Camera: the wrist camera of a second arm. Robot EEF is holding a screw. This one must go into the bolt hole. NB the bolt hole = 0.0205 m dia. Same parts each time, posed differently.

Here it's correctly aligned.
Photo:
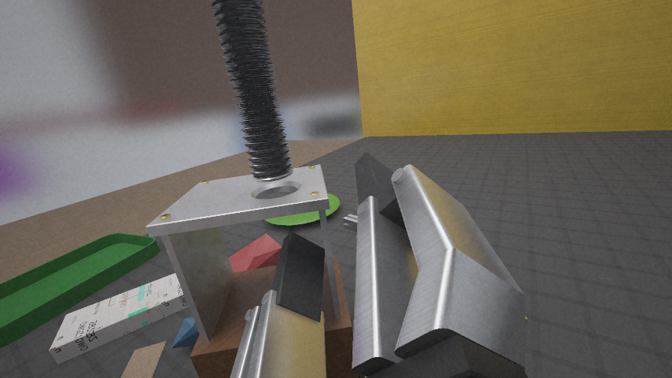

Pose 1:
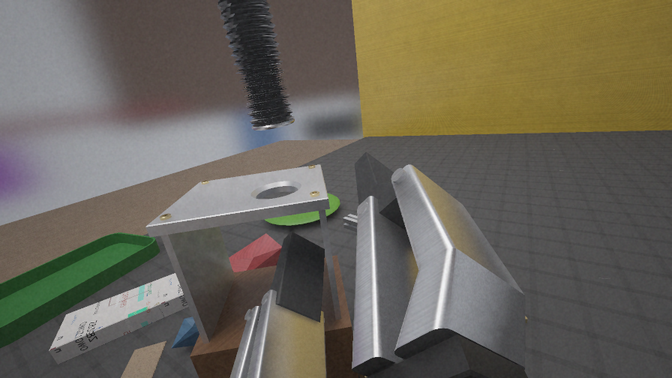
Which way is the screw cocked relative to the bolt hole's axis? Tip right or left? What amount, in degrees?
3° right
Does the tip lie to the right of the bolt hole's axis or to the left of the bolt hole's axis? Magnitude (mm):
5 mm right
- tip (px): (273, 125)
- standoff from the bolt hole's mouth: 30 mm

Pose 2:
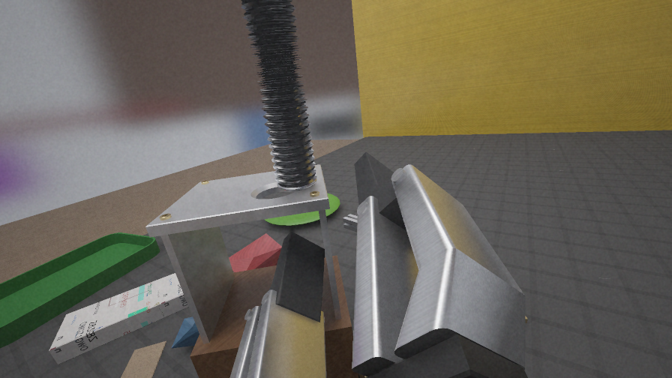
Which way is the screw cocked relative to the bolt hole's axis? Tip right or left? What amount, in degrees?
1° left
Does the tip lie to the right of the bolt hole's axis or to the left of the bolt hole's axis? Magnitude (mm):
10 mm right
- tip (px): (297, 182)
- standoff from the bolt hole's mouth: 2 mm

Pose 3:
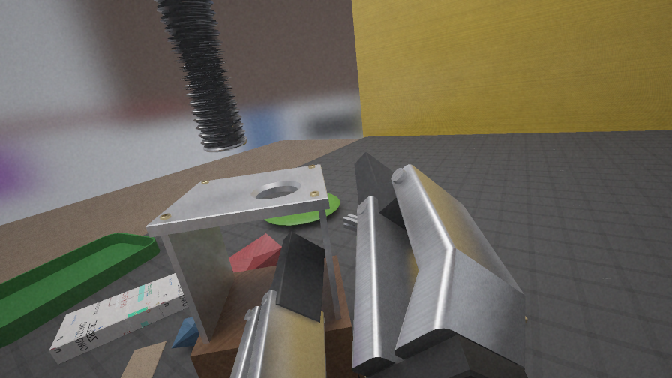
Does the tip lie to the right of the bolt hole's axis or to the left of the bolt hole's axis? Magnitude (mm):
18 mm left
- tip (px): (226, 146)
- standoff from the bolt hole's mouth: 24 mm

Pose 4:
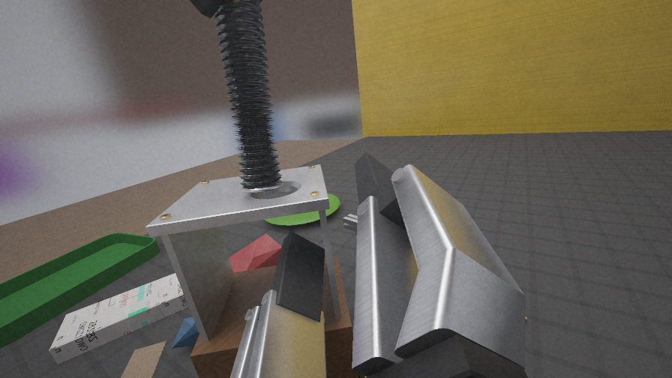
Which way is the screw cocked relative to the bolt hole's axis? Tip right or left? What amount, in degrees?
5° left
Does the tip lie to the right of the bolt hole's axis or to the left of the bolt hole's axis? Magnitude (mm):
6 mm left
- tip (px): (262, 187)
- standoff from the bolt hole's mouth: 2 mm
